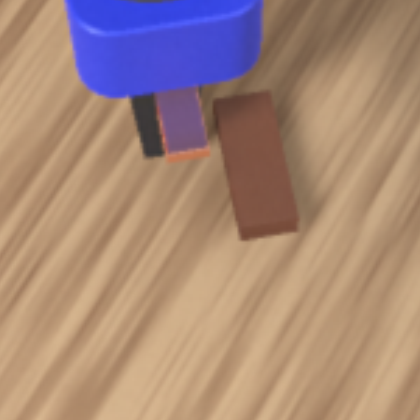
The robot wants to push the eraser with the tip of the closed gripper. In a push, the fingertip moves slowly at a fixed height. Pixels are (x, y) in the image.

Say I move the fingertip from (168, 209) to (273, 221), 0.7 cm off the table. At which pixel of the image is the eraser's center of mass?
(255, 164)

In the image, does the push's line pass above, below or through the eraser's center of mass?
Below it

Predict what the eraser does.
It slides, and turns counterclockwise by about 35° (seen from above).
